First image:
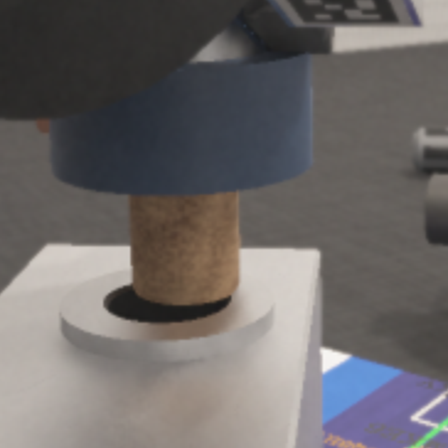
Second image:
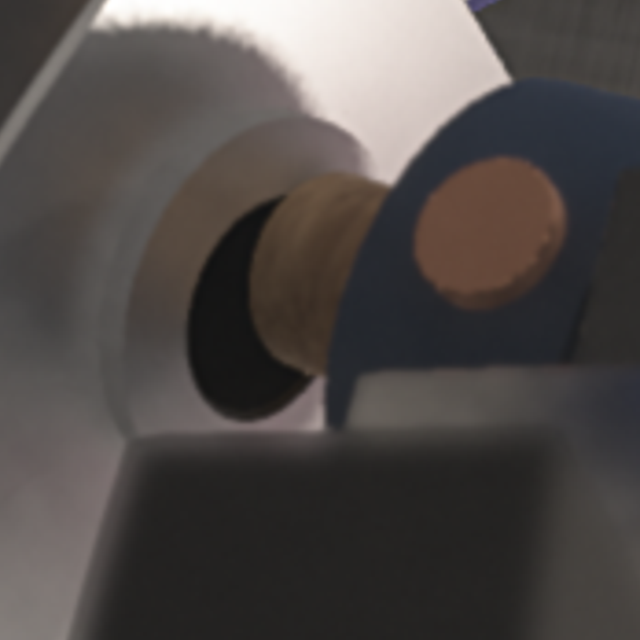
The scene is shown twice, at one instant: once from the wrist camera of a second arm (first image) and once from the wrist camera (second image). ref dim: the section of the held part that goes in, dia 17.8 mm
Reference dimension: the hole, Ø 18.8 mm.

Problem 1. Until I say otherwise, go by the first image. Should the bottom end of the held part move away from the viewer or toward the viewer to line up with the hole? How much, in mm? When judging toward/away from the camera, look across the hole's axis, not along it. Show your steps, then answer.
The first image: tip at [186, 286], hole at [167, 299]
The second image: tip at [317, 267], hole at [271, 310]
Let g be the gap along the axis, d the offset away from the first image's camera, and s the offset to the right in the first image
s ≈ 3.2 mm
In the first image it looks 1.9 mm out along the axis: 0.94 g + 0.34 d = 1.9
In the second image it looks -5.0 mm across the axis (down is positive): -1.0 d + 0.06 s = -5.0
Solving: g = 0.1 mm, d = 5.2 mm
So: 5.2 mm toward
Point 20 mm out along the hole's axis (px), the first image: [162, 176]
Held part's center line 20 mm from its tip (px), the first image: [182, 166]
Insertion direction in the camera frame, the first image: [0.03, 0.99, 0.14]
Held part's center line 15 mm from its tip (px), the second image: [444, 313]
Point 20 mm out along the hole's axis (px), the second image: [446, 379]
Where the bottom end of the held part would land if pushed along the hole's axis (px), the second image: [315, 266]
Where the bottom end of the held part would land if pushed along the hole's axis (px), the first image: [186, 287]
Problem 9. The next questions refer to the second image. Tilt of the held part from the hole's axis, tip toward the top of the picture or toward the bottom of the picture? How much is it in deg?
0°
